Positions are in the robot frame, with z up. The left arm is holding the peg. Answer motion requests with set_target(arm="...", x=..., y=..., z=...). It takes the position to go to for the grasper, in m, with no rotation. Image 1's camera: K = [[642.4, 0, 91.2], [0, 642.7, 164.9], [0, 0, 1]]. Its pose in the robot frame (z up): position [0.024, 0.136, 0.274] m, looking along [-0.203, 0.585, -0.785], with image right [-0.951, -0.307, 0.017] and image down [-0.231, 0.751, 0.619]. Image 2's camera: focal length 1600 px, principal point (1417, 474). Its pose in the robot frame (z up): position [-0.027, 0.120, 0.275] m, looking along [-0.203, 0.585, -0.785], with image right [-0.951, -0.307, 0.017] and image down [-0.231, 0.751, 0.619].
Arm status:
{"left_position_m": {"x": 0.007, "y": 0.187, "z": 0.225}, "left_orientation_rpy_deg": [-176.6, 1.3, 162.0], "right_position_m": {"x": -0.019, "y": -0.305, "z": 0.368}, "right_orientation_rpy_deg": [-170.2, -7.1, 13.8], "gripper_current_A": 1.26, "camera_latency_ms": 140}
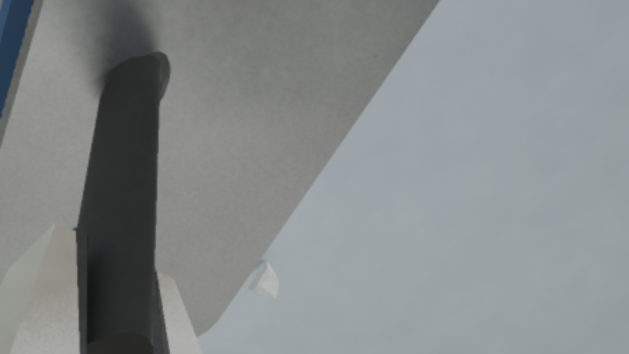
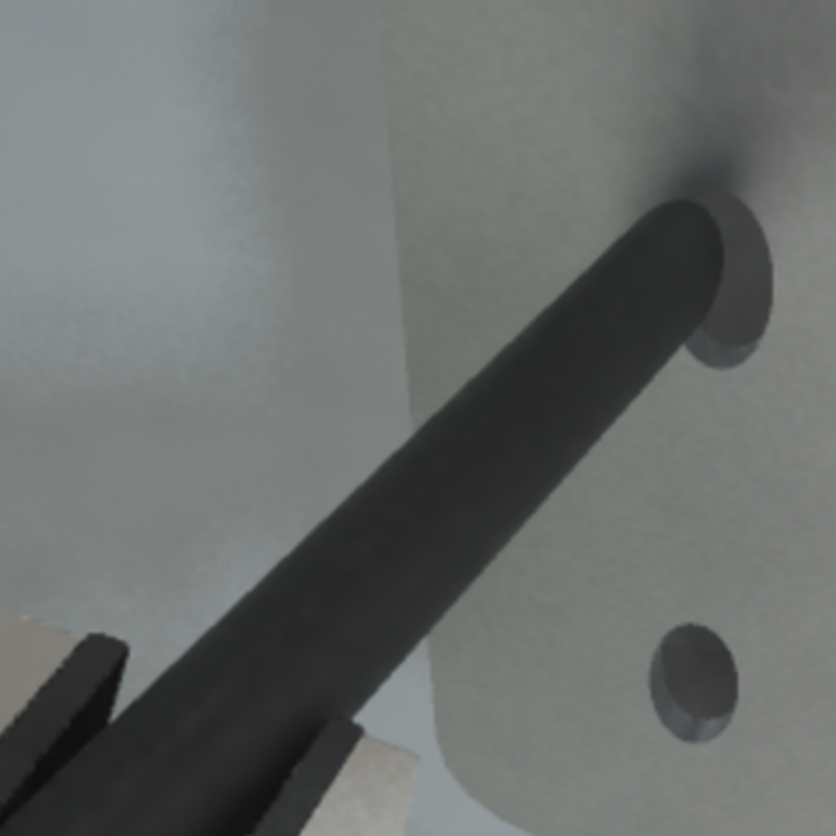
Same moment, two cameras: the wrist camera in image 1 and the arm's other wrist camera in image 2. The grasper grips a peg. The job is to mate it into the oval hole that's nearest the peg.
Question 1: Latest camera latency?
140 ms
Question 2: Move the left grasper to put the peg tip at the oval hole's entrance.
set_target(arm="left", x=0.004, y=0.187, z=0.224)
